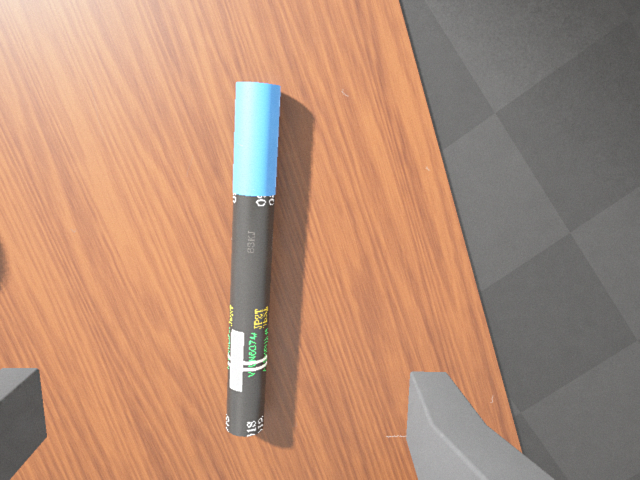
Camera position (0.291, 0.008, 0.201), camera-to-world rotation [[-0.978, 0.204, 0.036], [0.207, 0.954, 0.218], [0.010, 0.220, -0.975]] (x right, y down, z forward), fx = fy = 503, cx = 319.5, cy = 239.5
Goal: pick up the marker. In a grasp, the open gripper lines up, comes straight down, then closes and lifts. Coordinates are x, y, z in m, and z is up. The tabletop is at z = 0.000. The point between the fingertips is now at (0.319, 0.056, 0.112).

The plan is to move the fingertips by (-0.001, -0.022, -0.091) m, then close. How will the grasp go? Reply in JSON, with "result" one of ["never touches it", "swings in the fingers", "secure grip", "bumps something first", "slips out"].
{"result": "never touches it"}

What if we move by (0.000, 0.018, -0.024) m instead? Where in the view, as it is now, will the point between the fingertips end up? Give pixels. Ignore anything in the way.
(260, 416)

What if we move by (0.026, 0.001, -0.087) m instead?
(198, 292)

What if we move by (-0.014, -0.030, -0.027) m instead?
(274, 219)

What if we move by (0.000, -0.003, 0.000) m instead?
(223, 393)
